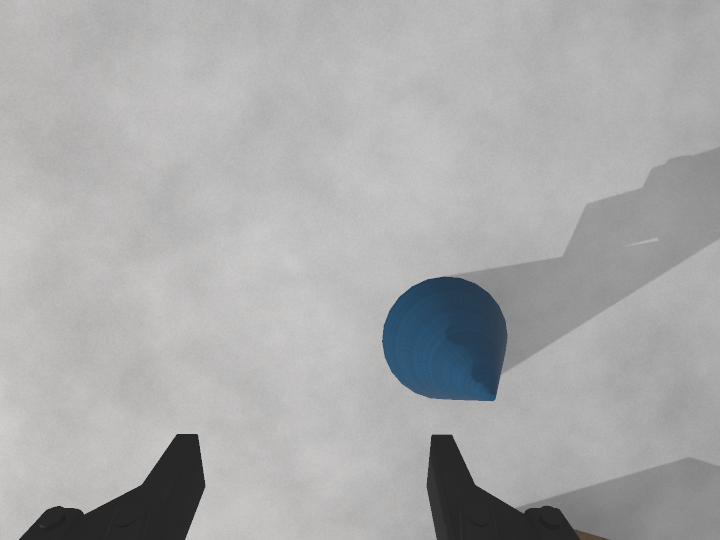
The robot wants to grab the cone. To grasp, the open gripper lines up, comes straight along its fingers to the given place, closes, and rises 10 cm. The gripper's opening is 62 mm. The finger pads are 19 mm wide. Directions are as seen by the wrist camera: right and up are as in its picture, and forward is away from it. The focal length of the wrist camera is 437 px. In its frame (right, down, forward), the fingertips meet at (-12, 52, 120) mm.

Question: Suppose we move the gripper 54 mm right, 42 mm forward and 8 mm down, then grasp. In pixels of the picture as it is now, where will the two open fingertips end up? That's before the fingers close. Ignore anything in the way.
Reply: (390, 432) and (557, 433)

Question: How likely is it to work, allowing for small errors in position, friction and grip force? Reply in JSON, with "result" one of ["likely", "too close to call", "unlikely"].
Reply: {"result": "unlikely"}

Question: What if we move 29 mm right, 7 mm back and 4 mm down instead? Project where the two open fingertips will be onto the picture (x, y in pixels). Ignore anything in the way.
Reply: (304, 490) and (544, 490)

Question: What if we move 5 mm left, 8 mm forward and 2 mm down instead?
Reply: (196, 456) and (408, 457)
